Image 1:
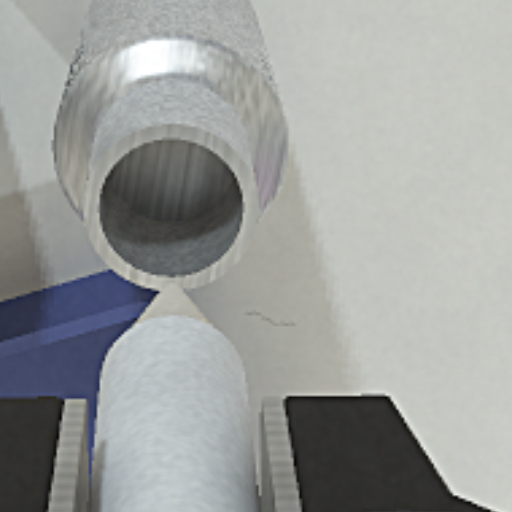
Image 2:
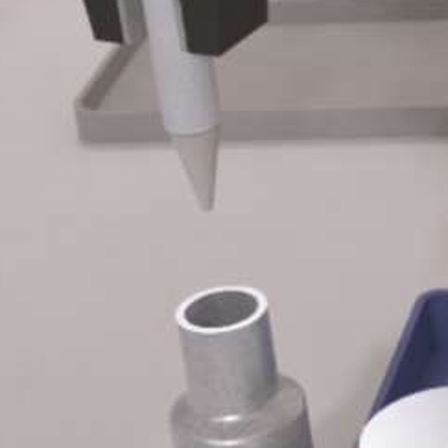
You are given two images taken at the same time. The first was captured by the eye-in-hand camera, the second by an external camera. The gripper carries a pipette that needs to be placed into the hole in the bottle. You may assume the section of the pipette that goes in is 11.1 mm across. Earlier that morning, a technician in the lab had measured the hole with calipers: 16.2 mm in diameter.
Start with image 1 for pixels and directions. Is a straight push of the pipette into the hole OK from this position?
Yes. It's lined up and straight, so slide it straight in.
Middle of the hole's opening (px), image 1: (171, 208)
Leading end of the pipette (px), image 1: (171, 294)
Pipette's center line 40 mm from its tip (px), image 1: (173, 495)
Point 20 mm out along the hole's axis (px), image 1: (171, 271)
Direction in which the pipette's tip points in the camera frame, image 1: [0.00, -0.23, 0.97]
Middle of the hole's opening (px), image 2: (221, 309)
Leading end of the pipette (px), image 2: (207, 209)
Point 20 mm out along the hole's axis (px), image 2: (208, 227)
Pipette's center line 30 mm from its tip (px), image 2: (186, 81)
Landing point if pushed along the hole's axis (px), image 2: (223, 306)
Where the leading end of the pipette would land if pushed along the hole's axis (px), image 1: (171, 216)
